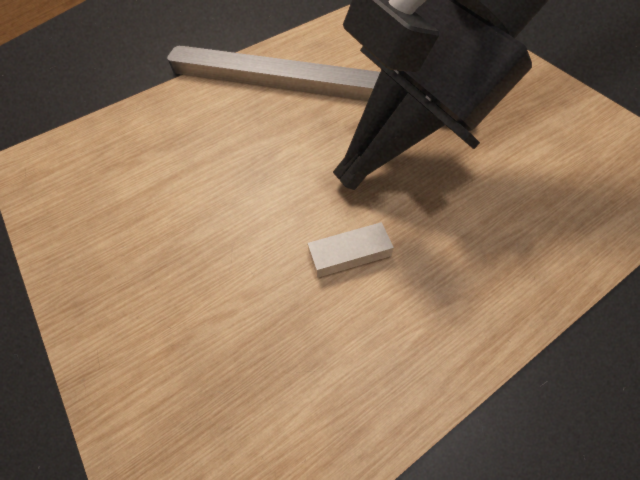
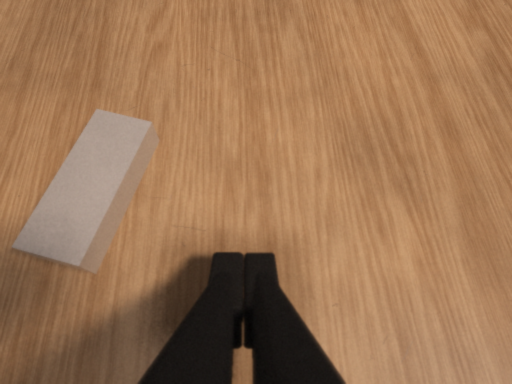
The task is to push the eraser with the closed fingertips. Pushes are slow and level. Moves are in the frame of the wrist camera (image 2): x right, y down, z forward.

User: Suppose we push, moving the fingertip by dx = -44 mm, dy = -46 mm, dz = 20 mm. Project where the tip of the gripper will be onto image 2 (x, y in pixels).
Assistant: (130, 136)

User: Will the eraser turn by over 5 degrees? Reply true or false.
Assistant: true

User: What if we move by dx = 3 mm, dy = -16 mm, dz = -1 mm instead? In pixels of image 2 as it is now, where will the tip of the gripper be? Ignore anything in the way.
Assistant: (252, 219)
